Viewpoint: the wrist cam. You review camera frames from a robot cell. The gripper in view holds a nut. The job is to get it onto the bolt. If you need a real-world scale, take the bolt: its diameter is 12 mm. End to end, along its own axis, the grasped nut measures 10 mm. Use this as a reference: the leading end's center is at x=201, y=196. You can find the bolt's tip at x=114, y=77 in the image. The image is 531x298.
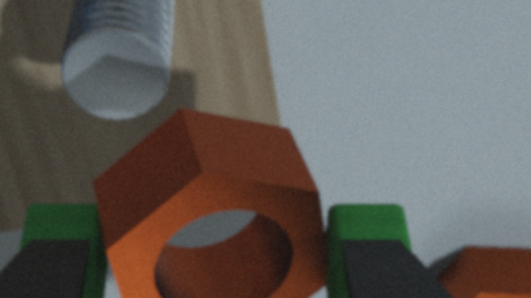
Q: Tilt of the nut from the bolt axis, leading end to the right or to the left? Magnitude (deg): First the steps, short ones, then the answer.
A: Leading end at x=201, y=196
10 mm back along its center line: x=223, y=264
If it were straight, that would be at x=199, y=266
The difference has a component of 23.6 px to the right
At about 11.1 px/mm, that's 23.6 / 11.1 = 2.1 mm
Its tail end leans asin(2.1 / 10) = 12° that way, so its leading end points to the left
Answer: 12 degrees left
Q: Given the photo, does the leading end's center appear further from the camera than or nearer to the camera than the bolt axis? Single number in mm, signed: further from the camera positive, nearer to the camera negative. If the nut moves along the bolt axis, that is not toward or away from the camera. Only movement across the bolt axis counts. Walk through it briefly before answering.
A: Leading end at x=201, y=196, bolt at x=114, y=77
Gap along the axis ≈ 15.8 mm
Pushed straight on, it lands at x=202, y=105
Its miss has a component of 21.5 px further from the camera
Scale that way ≈ 7.71 px/mm
Offset = 21.5 / 7.71 = 2.8 mm
Answer: 2.8
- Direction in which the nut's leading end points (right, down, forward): [-0.22, -0.54, 0.81]
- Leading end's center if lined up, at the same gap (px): x=101, y=166
